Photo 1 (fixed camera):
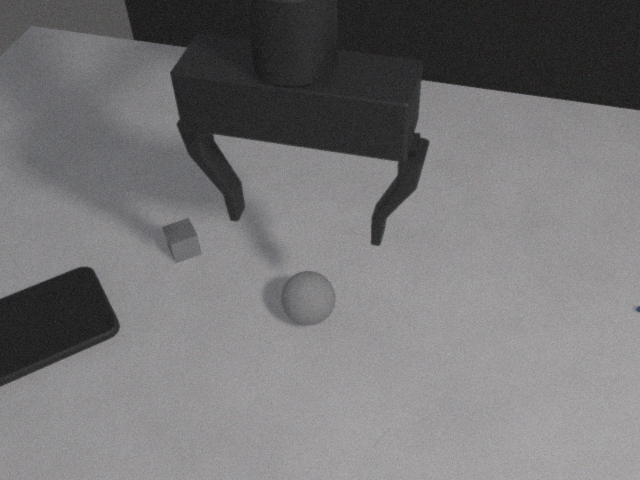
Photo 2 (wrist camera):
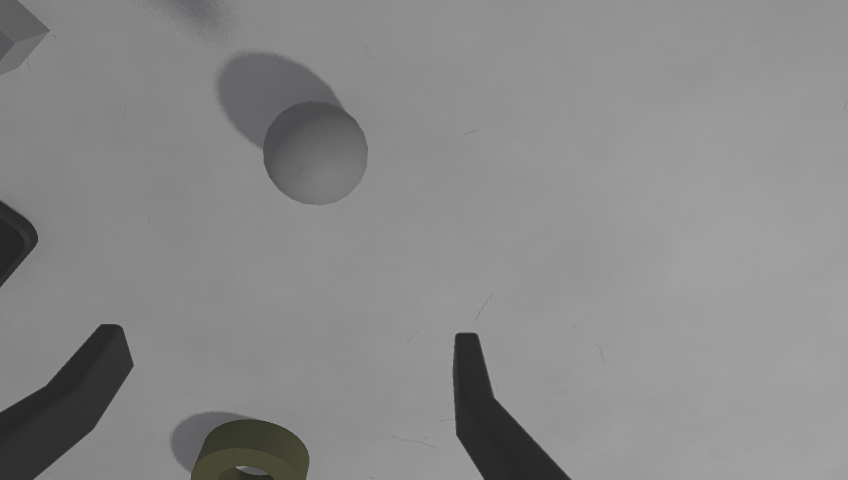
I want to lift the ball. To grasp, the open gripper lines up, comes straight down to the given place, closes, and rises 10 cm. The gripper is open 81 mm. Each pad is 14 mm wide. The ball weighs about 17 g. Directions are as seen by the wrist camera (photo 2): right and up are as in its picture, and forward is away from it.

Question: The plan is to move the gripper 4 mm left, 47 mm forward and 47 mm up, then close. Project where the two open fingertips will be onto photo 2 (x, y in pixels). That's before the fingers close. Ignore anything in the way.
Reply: (188, 177) and (434, 183)

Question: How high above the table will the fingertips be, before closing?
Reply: 45 mm

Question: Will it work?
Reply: No
